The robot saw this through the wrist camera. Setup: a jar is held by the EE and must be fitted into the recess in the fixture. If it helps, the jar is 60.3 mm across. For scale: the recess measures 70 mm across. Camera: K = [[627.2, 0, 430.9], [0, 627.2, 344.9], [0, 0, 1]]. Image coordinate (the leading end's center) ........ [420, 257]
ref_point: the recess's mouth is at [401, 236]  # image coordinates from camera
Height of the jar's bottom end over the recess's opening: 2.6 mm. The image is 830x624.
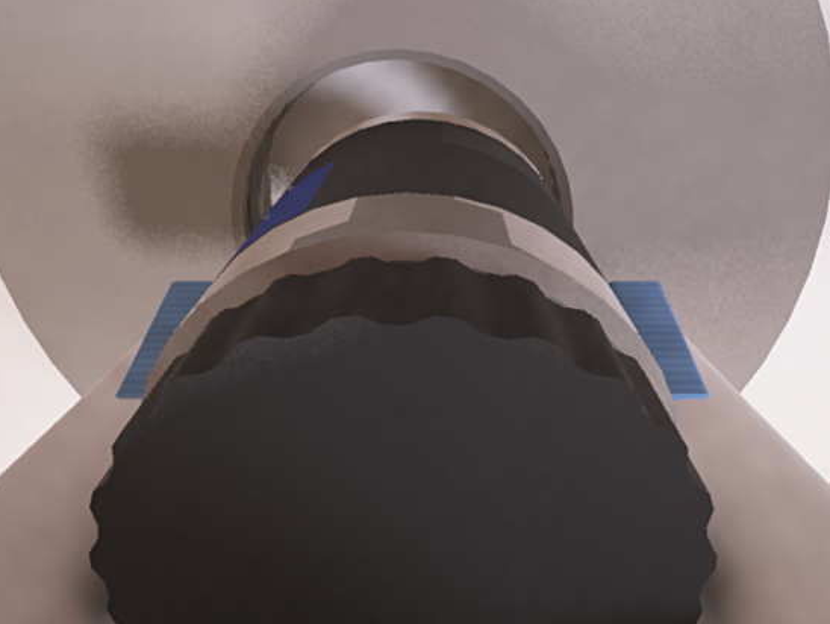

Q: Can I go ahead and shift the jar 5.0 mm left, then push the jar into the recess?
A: Yes. It's already straight, so go ahead.
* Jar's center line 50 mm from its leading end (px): [414, 378]
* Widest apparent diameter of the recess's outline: 326 px
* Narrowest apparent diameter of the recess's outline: 308 px
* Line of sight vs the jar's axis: 20.7 degrees
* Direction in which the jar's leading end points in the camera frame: [0.00, -0.48, 0.88]
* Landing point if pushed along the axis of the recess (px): [421, 252]
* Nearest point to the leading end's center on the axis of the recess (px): [400, 241]
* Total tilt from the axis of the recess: 2.2 degrees
